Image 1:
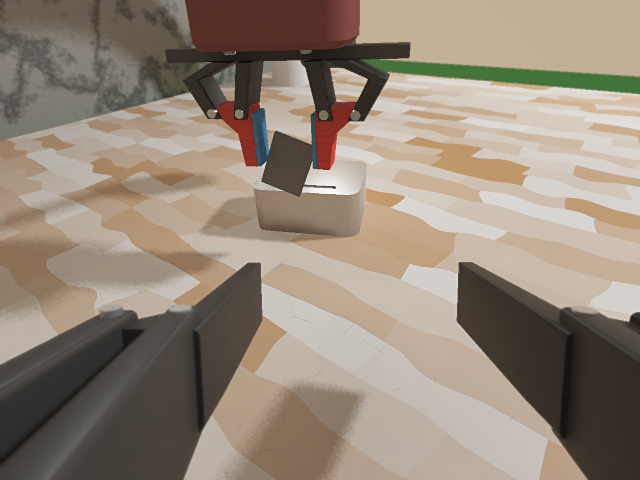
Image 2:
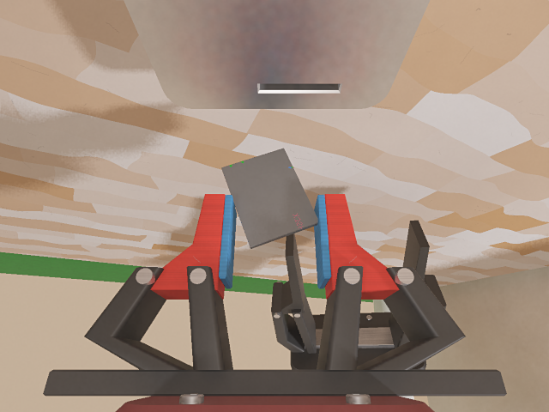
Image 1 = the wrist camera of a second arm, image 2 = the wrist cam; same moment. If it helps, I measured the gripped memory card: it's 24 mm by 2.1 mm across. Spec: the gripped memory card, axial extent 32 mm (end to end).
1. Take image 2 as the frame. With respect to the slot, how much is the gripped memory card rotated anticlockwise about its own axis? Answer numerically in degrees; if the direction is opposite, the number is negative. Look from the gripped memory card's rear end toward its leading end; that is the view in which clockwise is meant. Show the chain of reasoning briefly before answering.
Across its leading end, its midline runs from (221, 168) to (283, 149)
Matched to the slot, that would run from (221, 168) to (283, 149)
So it's rolled about 0°
Answer: 0
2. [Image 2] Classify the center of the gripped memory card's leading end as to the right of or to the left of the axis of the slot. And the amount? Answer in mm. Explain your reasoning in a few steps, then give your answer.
Leading end at (253, 158), slot at (299, 88)
Gap along the axis ≈ 9.4 mm
Pushed straight in, it lands at (253, 137)
Its miss has a component of 45.1 px to the left
Scale that way ≈ 2.93 px/mm
Offset = 45.1 / 2.93 = 15.4 mm
Answer: 15.4 mm left
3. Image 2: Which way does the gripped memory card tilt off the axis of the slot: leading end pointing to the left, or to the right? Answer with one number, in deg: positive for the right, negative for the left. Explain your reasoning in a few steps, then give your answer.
Leading end at (253, 158)
30 mm back along its center line: (283, 230)
If it were straight, that would be at (250, 236)
The difference has a component of 32.7 px to the right
At about 3.06 px/mm, that's 32.7 / 3.06 = 10.7 mm
Its rear end leans asin(10.7 / 30) = 21° that way, so its leading end points to the left
Answer: -21
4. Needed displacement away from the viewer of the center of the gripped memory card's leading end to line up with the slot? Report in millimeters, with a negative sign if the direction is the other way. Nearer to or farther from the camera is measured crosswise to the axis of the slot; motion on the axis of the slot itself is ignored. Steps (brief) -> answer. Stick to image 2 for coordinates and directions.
Image 2: leading end at (253, 158), slot at (299, 88)
Image 1: leading end at (280, 188), slot at (316, 186)
Let g be the gap along the axis, d the offset away from image 2's camera, and s the offset to the right in image 2
s ≈ -15.4 mm
In image 2 it looks 22.5 mm out along the axis: 0.7 g + 0.71 d + 0.08 s = 22.5
In image 1 it looks -0.2 mm out along the axis: 0.9 g - 0.43 d - 0.11 s = -0.2
Solving: g = 9.4 mm, d = 24.1 mm
Answer: -24.1
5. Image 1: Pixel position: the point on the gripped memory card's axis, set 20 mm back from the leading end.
(290, 158)
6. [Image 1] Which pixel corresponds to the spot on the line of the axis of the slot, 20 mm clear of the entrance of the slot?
(314, 156)
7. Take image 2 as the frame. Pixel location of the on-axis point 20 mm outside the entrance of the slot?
(301, 142)
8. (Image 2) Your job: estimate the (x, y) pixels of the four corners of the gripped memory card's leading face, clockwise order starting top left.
(221, 167), (283, 147), (283, 151), (222, 170)
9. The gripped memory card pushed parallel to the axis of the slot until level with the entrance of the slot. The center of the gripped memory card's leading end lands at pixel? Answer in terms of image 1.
(282, 203)
